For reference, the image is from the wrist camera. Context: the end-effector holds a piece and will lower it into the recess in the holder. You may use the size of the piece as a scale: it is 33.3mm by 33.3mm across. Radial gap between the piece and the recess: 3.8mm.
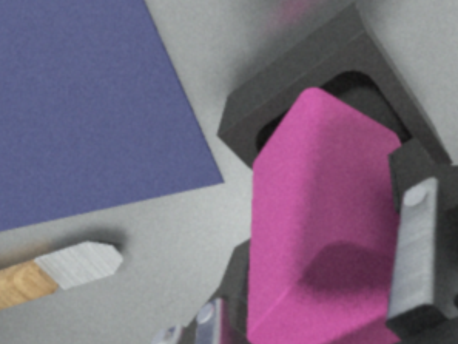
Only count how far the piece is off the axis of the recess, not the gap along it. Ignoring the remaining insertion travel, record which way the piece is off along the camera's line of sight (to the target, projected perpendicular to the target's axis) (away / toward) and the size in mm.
Toward, 2.0 mm
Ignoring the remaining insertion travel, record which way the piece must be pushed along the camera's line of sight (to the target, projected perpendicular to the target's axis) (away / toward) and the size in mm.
Away, 2.0 mm
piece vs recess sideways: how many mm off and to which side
4.6 mm, left
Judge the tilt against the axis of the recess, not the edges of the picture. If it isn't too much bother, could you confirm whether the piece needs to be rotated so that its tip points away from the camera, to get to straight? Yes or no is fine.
Yes
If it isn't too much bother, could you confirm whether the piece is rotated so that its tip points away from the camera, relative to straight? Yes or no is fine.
No
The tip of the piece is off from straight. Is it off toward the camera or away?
toward
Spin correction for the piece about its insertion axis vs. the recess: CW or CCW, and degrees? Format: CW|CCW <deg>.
CW 20
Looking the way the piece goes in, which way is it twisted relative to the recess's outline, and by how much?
Counterclockwise, 20°
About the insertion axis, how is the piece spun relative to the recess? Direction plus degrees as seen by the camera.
CCW 20°
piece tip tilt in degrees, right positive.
-3
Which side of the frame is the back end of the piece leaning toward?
Right
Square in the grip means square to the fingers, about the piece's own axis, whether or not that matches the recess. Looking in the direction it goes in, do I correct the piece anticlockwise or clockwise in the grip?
clockwise
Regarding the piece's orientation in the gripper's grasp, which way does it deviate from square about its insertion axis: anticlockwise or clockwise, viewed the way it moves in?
Anticlockwise
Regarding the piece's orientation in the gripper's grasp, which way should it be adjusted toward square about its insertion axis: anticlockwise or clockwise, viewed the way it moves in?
Clockwise
